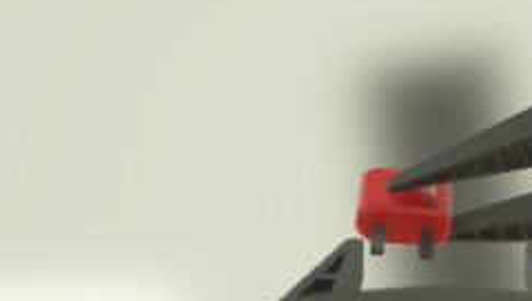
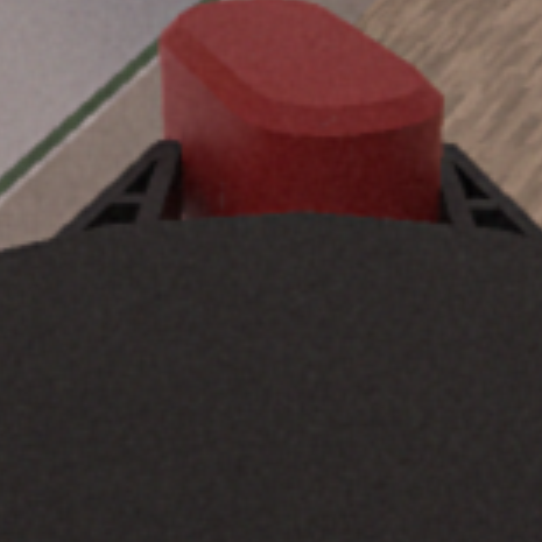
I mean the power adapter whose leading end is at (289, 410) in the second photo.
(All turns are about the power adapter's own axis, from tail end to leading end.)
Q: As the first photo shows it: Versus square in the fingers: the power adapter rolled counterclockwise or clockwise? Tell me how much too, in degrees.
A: 24° clockwise
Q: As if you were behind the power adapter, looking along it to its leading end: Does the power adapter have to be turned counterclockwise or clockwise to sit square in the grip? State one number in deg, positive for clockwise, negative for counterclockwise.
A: 24
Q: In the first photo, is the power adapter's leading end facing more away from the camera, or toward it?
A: Toward
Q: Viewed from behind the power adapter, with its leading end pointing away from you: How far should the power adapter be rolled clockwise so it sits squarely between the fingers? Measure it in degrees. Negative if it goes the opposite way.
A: 24
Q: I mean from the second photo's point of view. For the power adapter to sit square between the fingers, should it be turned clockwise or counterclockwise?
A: Clockwise
